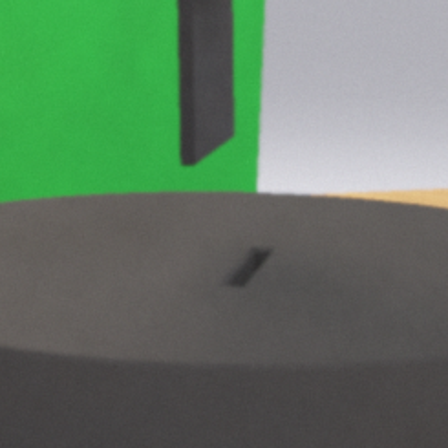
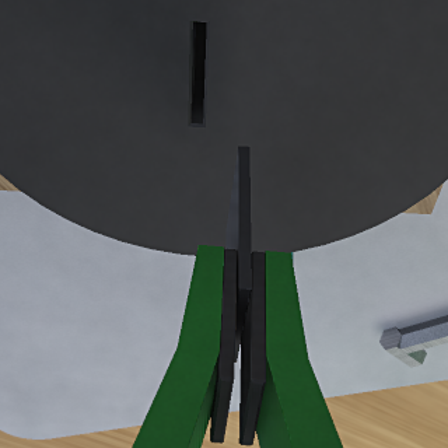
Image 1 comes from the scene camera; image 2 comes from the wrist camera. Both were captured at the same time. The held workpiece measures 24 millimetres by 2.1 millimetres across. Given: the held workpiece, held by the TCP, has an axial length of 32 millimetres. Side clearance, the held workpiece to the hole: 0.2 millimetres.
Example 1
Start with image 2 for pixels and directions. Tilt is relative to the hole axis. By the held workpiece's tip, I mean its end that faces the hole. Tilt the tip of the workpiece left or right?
Right
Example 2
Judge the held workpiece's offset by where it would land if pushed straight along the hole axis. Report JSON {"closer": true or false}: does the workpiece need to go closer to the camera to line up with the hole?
{"closer": true}
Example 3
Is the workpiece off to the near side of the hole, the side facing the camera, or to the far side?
far
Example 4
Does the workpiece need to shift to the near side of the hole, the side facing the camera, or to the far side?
near
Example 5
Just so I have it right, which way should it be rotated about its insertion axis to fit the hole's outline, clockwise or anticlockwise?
Anticlockwise
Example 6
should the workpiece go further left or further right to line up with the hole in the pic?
further left
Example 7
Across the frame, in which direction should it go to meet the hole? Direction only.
left
